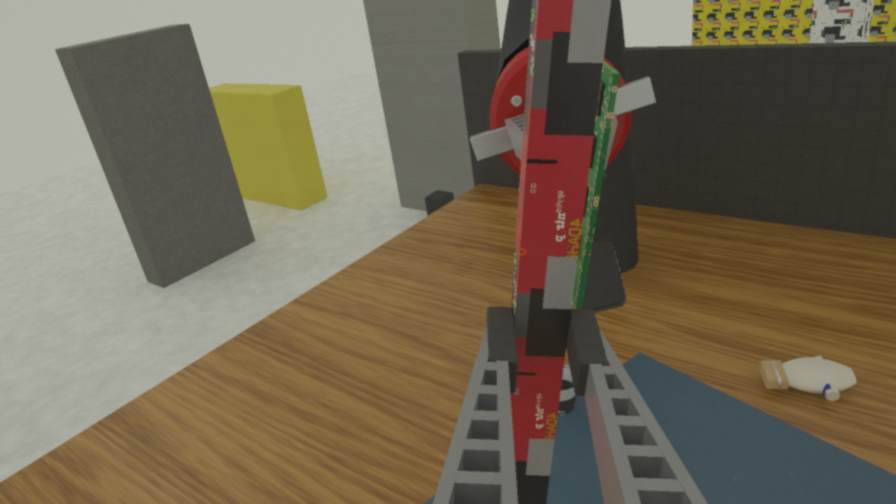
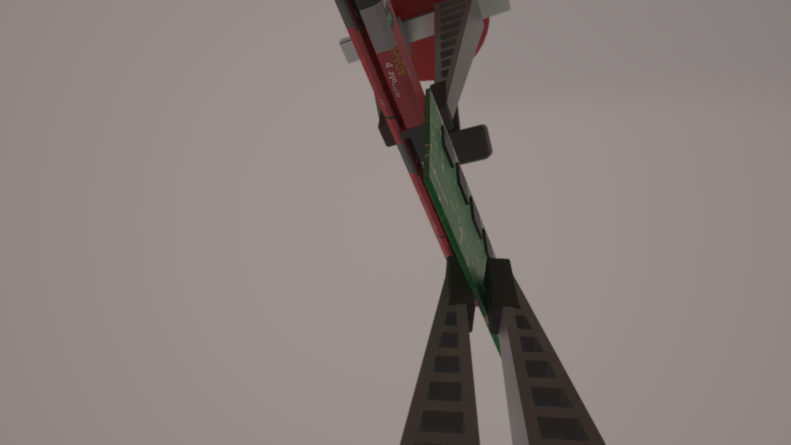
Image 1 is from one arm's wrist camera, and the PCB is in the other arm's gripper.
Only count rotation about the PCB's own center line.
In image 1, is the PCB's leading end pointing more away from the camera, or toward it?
toward
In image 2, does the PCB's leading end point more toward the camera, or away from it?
away
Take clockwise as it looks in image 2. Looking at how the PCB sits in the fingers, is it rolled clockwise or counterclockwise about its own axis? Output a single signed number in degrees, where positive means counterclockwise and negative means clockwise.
24
